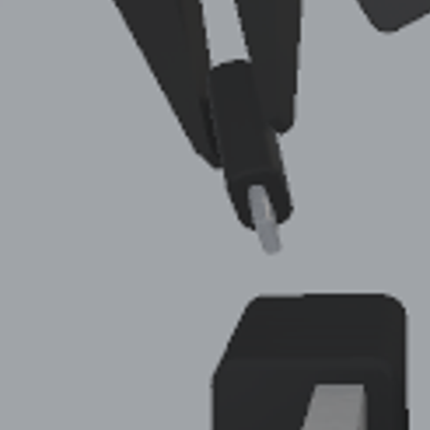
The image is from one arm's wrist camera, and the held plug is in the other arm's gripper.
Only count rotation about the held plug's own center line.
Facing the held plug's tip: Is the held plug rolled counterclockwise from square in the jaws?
no
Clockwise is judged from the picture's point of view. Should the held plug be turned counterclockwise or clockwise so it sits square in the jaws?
counterclockwise
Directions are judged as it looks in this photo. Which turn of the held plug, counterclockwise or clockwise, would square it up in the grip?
counterclockwise
